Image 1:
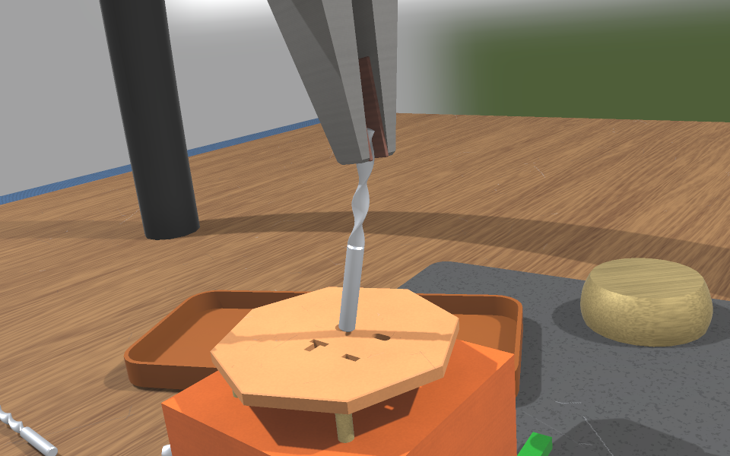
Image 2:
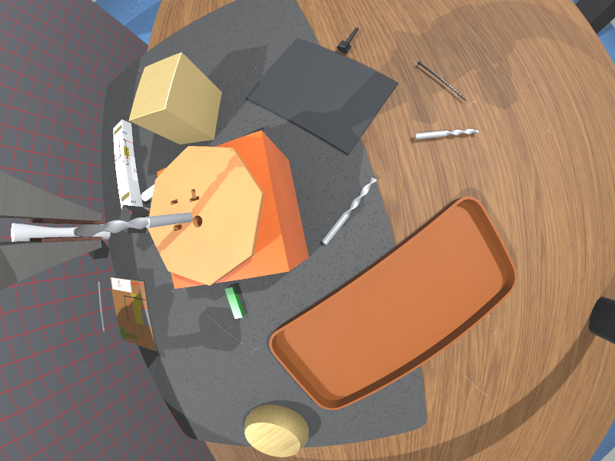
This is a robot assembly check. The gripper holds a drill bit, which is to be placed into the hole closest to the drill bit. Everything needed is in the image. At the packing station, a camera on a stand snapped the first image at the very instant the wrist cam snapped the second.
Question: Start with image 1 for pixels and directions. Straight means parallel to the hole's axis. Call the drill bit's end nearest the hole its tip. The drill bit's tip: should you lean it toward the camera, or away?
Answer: toward
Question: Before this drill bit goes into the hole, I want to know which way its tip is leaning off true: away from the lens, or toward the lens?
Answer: Away from the lens
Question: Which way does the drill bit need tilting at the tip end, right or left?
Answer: Right
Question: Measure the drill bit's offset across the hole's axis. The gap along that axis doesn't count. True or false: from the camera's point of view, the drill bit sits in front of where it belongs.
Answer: True
